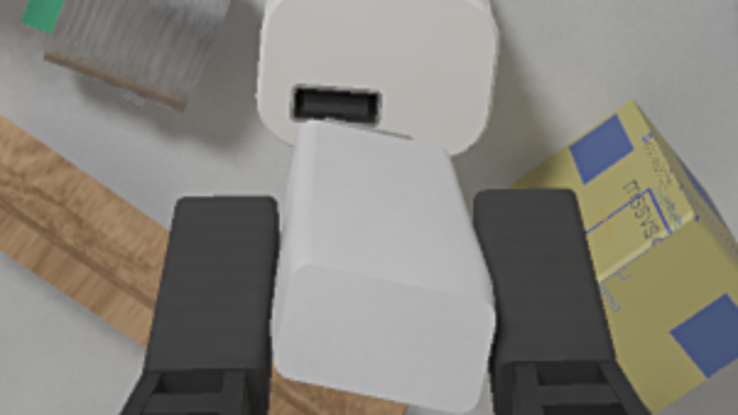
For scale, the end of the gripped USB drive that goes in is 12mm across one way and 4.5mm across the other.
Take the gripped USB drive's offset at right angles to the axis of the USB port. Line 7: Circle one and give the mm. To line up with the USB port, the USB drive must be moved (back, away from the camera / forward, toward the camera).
Back, away from the camera, 4 mm
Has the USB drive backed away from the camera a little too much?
No
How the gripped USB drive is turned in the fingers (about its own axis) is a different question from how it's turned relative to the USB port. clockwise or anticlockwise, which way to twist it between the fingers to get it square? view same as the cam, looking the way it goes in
anticlockwise
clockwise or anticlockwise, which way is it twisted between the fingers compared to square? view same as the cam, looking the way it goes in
clockwise
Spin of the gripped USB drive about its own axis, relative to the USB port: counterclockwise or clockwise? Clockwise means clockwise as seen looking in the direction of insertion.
Clockwise
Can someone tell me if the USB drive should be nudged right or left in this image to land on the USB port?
It should be nudged left.
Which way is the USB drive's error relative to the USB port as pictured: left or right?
Right
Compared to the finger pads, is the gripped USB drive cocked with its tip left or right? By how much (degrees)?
2 deg left
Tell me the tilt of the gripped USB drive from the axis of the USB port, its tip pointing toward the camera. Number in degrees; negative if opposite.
-12
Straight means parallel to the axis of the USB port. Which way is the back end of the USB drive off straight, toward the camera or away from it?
Toward the camera, by 12°.
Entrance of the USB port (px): (335, 105)
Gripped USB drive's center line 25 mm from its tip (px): (372, 213)
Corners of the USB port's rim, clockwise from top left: (295, 87), (379, 93), (376, 124), (292, 118)
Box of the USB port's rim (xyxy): [292, 87, 379, 124]
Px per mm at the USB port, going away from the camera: 6.2
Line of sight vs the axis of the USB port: 27 deg
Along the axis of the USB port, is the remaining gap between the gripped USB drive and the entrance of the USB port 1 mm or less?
No
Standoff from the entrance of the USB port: 18 mm
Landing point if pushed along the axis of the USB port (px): (363, 80)
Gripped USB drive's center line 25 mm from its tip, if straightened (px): (370, 259)
